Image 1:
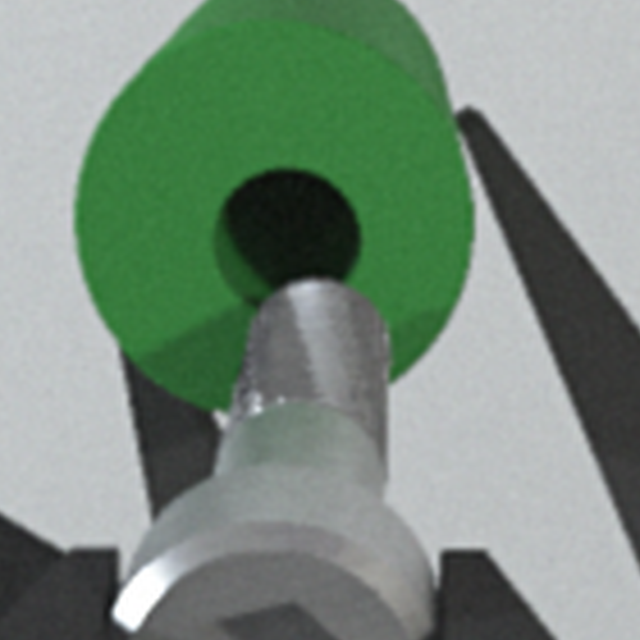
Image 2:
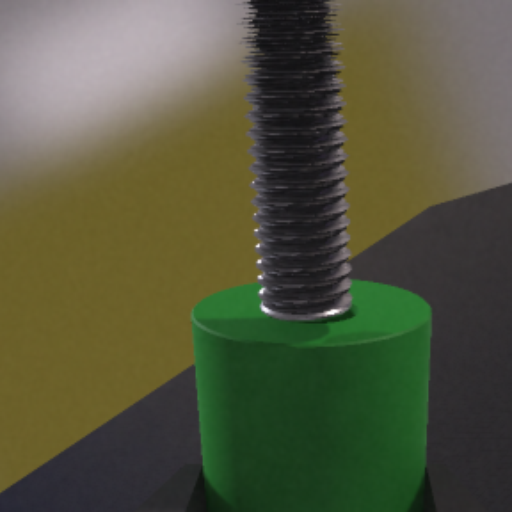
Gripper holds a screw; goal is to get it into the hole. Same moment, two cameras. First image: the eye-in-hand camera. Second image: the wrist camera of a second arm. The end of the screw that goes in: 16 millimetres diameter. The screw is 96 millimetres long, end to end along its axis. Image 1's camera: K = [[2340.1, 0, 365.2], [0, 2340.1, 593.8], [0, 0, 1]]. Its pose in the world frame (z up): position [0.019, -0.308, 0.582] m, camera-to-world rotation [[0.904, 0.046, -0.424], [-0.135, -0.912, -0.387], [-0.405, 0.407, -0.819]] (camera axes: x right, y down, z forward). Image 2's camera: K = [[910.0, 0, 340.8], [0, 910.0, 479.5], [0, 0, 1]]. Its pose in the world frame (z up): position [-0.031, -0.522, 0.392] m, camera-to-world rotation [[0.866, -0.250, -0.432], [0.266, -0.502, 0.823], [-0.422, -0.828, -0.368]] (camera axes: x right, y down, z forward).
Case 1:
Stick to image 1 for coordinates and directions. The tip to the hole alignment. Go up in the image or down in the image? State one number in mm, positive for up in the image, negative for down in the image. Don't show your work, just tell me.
10.9
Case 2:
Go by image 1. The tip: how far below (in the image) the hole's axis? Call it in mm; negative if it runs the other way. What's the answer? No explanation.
10.9
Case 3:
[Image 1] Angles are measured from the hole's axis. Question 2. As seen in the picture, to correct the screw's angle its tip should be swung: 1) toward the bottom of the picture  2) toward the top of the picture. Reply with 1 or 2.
1
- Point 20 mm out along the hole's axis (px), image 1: [280, 276]
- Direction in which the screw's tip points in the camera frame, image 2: [0.03, 0.88, 0.48]
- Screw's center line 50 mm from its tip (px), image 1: [299, 490]
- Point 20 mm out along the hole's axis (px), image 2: [312, 197]
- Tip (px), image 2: [306, 308]
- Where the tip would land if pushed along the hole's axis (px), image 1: [319, 340]
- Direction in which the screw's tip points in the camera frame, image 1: [0.02, -0.36, 0.93]
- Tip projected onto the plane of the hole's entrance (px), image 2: [306, 329]
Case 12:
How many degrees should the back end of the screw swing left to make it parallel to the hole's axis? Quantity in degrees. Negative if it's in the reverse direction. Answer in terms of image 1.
-1
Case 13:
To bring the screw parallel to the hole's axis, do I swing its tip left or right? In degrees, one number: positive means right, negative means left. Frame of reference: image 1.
-1
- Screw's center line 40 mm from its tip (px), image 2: [292, 47]
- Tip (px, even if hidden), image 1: [319, 347]
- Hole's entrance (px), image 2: [314, 310]
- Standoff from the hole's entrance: 3.7 mm
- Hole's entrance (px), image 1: [287, 242]
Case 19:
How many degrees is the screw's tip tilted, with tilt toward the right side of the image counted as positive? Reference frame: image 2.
2°
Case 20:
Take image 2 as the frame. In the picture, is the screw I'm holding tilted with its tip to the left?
No
